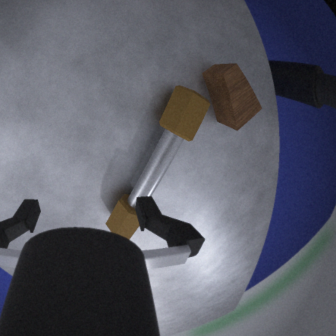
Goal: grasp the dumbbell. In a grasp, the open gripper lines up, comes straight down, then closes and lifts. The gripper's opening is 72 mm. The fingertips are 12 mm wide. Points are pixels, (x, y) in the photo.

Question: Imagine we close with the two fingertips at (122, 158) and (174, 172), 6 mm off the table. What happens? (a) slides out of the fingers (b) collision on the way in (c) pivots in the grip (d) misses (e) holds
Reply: e
